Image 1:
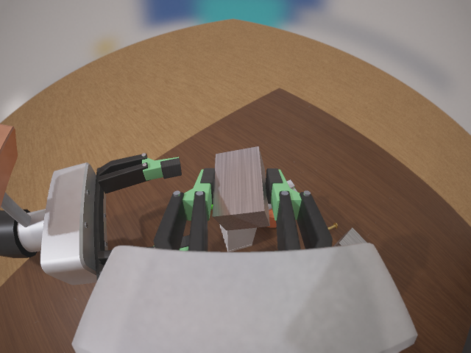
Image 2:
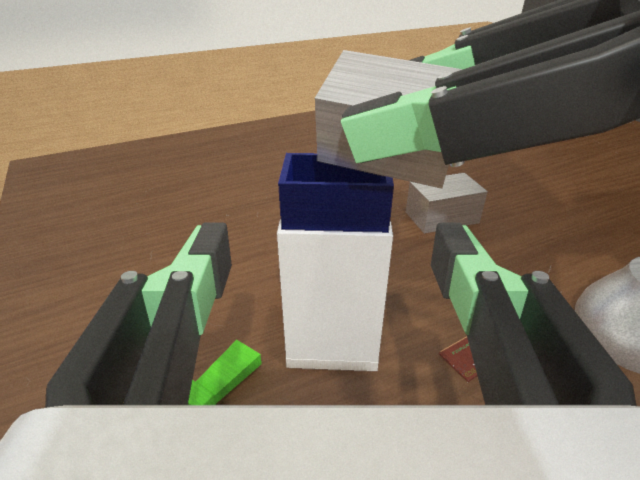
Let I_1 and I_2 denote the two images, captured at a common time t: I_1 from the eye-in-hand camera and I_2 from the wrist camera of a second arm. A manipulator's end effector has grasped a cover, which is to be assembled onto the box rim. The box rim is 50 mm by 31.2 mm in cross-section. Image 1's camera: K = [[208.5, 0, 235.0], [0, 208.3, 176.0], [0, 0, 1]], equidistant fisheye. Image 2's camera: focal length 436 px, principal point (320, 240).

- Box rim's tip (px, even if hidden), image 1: (236, 184)
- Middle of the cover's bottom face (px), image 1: (246, 198)
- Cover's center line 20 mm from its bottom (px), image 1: (241, 187)
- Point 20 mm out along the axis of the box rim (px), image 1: (237, 170)
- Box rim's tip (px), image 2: (336, 168)
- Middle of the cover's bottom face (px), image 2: (388, 148)
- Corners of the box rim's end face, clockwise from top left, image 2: (286, 152), (388, 154), (394, 185), (278, 183)
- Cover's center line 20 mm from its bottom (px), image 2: (392, 110)
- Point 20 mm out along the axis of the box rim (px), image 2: (337, 126)
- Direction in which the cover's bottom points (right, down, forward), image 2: [0.03, 0.60, 0.80]
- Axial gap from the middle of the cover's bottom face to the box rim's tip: 10 mm
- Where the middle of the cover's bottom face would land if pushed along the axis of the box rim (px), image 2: (386, 167)
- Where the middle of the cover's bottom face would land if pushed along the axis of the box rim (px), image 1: (246, 203)
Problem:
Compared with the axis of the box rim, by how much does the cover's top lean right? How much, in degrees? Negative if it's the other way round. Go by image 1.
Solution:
-16
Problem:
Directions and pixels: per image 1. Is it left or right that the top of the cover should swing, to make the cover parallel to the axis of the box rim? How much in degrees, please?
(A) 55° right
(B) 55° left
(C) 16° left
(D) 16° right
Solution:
D
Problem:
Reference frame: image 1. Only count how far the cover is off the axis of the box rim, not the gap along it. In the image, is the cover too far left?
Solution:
No
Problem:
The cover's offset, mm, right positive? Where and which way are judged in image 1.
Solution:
10 mm
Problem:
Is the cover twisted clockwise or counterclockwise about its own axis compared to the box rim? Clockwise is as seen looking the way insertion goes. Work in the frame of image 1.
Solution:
Clockwise
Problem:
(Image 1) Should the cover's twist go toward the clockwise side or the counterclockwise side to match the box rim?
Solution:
counterclockwise
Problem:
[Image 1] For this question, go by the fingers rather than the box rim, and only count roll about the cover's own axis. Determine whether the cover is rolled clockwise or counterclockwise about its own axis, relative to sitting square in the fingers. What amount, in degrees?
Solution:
Counterclockwise, 1°
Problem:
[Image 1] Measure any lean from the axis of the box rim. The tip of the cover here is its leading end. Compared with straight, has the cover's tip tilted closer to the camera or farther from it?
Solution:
Farther from the camera.
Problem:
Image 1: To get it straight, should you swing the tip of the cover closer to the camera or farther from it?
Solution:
closer
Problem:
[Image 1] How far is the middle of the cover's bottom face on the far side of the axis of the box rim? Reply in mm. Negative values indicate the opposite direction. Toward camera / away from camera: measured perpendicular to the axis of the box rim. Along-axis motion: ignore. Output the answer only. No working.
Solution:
-21
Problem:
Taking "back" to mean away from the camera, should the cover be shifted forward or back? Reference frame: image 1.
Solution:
back
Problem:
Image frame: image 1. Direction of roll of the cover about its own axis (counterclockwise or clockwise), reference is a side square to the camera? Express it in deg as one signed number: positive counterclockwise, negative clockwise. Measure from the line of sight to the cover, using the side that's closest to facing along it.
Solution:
-21
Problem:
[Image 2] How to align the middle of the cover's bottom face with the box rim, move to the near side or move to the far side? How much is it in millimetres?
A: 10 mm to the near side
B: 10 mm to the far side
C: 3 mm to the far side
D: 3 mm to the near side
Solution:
D
